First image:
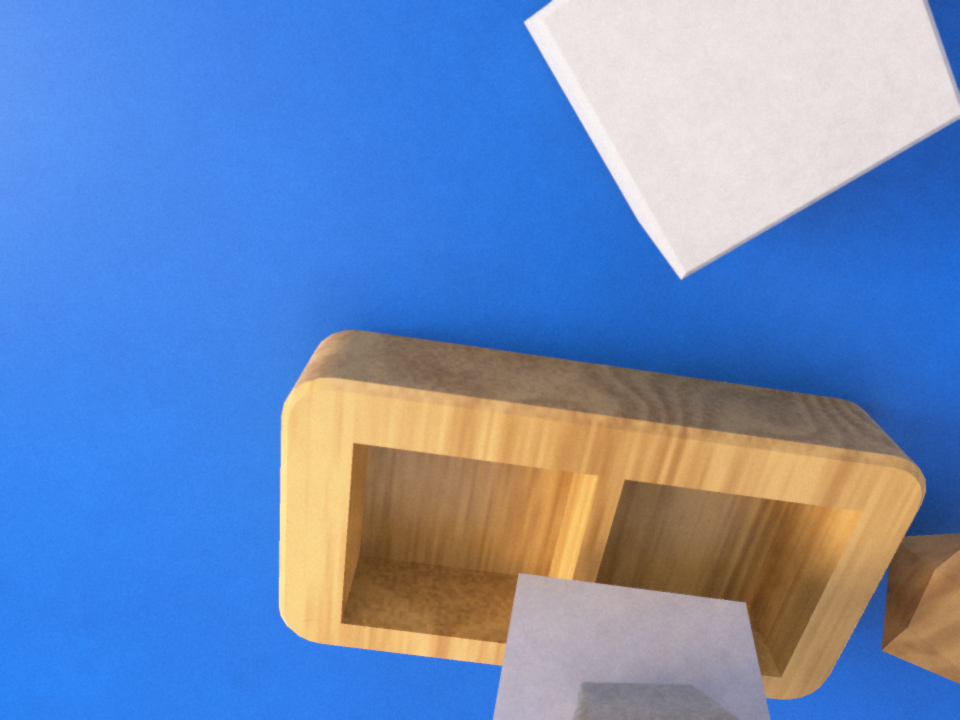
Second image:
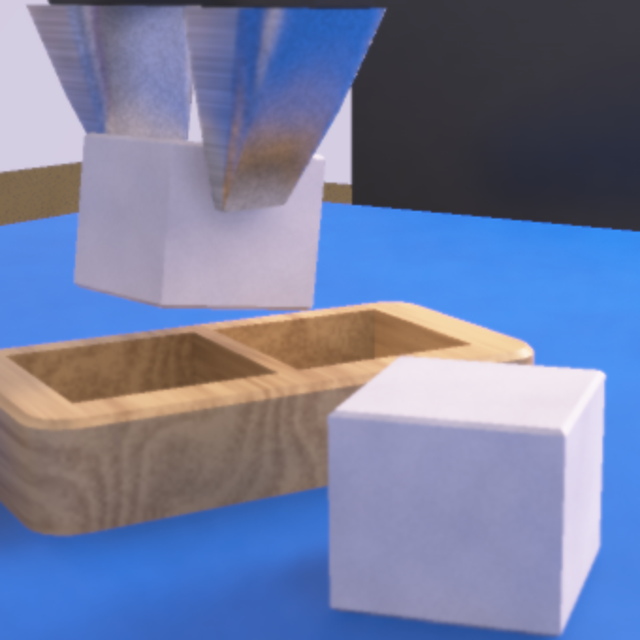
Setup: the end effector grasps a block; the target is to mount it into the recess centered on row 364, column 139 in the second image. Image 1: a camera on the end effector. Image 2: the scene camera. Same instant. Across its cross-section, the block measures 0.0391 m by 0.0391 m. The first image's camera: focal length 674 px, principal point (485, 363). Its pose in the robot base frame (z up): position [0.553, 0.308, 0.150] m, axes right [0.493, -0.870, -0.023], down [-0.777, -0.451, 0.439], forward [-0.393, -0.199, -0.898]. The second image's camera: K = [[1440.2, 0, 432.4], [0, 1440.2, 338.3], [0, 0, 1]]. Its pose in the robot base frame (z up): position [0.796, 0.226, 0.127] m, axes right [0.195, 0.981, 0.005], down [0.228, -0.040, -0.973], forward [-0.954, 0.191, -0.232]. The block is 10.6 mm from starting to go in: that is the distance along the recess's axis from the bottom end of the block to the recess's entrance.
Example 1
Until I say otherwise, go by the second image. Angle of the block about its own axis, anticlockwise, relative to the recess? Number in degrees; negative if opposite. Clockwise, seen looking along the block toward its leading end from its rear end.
+8

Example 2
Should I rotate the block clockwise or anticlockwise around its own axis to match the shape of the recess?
clockwise

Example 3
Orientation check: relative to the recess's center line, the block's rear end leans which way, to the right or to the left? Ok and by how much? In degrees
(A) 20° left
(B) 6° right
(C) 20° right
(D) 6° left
B

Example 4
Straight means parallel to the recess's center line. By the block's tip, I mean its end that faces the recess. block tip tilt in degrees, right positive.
-6

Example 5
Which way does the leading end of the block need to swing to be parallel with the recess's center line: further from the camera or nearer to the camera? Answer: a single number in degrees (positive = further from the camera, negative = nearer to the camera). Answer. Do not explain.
+6

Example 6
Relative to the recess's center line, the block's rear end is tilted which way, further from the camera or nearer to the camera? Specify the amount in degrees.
further, 6°

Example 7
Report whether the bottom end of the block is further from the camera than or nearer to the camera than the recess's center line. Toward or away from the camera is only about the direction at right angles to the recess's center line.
further

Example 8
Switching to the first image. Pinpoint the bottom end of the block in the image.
(618, 658)

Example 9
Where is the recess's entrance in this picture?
(709, 586)

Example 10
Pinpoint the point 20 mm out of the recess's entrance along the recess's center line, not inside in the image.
(741, 672)

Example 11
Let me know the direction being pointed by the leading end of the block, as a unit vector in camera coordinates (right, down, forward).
[0.17, -0.46, 0.87]

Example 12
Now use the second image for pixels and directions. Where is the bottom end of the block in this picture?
(192, 298)

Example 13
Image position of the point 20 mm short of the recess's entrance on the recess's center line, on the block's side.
(135, 273)

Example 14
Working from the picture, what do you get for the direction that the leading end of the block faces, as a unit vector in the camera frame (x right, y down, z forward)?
[-0.10, 0.99, 0.11]

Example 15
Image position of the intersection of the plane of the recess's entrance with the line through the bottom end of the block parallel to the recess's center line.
(193, 344)

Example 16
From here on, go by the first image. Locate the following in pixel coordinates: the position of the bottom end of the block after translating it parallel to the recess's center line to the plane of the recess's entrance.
(610, 615)
